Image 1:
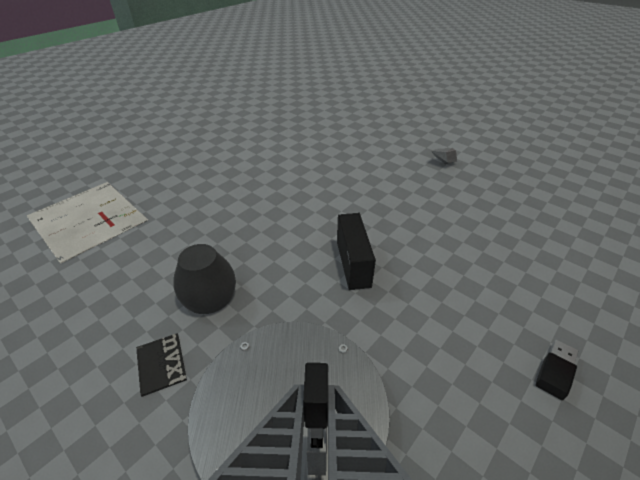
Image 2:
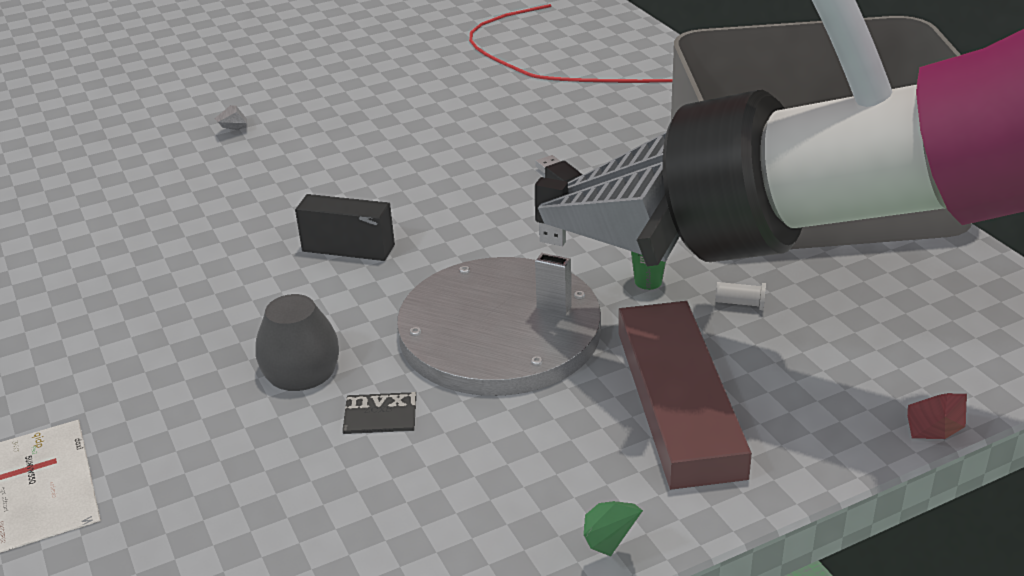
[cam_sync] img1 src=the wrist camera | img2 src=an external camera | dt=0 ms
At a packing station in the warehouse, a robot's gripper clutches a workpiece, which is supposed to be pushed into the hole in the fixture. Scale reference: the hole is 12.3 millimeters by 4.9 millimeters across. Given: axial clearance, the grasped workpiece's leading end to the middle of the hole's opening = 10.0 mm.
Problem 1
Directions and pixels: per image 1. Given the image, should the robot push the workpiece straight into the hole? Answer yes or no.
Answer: Yes. It's lined up and straight, so guide it straight in.
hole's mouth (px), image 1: (317, 431)
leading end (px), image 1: (316, 421)
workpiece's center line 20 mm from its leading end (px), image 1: (316, 398)
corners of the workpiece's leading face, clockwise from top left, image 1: (311, 406), (323, 406), (322, 438), (310, 438)
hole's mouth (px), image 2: (553, 259)
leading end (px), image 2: (552, 241)
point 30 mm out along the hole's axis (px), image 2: (551, 205)
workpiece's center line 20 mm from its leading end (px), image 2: (551, 206)
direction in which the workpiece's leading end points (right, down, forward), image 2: [0.04, 0.82, 0.58]
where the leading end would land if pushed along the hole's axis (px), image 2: (553, 259)
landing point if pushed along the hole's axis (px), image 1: (317, 432)
